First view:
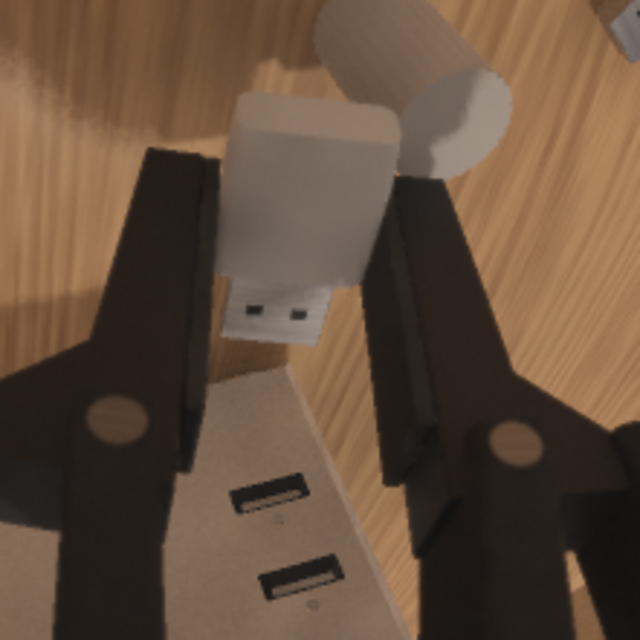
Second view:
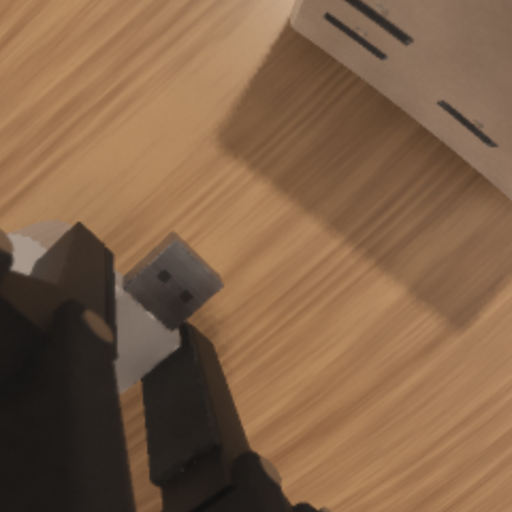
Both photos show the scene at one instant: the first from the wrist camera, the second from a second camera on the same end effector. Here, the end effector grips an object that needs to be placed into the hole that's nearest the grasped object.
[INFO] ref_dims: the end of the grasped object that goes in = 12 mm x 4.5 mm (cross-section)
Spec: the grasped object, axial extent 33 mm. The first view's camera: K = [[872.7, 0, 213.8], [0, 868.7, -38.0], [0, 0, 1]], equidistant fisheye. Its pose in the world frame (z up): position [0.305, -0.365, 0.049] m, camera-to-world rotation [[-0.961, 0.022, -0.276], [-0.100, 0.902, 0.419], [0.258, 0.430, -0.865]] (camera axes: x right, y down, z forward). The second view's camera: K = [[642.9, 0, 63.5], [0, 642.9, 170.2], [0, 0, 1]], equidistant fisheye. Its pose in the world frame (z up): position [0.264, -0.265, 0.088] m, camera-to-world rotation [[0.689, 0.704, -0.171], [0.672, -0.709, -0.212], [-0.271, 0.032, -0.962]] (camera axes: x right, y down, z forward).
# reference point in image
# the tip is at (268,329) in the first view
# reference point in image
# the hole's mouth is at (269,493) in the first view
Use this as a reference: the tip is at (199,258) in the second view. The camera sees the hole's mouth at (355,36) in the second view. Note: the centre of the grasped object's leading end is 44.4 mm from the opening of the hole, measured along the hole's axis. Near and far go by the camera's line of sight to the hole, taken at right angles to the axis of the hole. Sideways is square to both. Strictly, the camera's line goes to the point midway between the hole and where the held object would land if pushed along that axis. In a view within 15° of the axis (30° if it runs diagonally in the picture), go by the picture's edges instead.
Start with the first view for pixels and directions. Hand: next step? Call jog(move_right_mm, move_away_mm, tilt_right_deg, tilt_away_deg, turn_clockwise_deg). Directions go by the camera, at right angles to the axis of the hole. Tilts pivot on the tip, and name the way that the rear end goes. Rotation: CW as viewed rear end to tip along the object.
jog(0.2, 0.0, -9, -3, -18)
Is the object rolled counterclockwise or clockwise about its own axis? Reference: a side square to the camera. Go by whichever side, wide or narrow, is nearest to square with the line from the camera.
Counterclockwise
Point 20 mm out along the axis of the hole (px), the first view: (269,431)
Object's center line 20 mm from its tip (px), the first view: (297,211)
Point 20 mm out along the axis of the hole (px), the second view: (287,136)
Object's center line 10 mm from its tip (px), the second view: (155,297)
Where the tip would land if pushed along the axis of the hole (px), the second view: (356,37)
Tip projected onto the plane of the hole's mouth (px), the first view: (268,493)
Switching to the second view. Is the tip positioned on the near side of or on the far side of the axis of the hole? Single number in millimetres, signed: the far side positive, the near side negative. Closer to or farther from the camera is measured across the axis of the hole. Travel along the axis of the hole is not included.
0
